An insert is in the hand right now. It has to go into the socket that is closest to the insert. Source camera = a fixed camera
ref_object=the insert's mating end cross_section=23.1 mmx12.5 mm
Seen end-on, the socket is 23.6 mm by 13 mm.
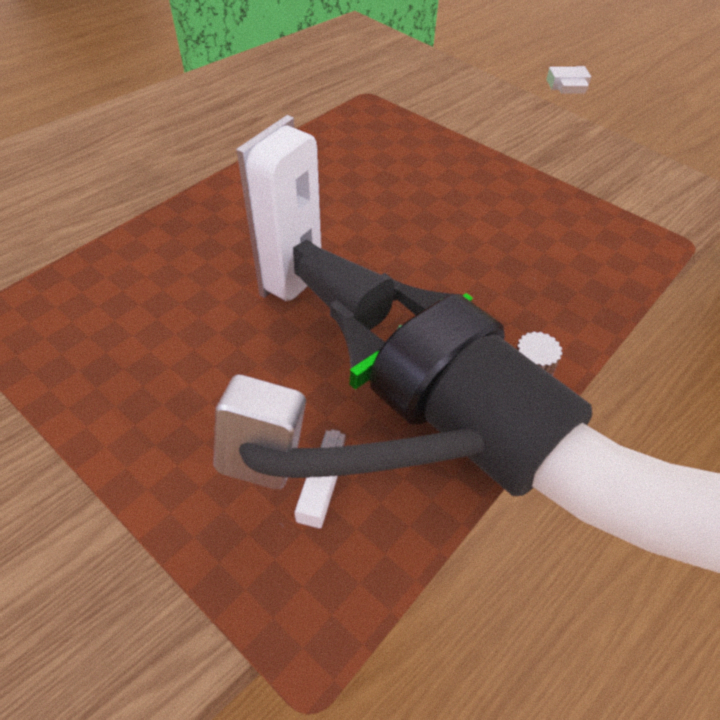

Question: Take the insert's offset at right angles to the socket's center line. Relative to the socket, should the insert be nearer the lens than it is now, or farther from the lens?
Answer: Farther

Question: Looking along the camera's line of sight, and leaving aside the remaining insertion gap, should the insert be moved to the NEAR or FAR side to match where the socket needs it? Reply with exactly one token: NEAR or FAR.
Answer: FAR

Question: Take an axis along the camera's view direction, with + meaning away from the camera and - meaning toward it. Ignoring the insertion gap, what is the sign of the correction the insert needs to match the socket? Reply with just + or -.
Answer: +

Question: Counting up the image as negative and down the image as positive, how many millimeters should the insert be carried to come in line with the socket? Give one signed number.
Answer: -8.4 mm

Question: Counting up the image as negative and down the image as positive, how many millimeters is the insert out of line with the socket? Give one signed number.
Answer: +8.4 mm

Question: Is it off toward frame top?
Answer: No

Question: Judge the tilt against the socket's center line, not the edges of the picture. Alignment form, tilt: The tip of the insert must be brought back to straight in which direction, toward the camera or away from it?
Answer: The tip must be brought back 8° toward the camera.

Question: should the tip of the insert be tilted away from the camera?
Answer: no

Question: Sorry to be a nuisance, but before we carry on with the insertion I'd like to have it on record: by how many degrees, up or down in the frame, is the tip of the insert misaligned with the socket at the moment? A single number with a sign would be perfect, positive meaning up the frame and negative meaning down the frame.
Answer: +6°
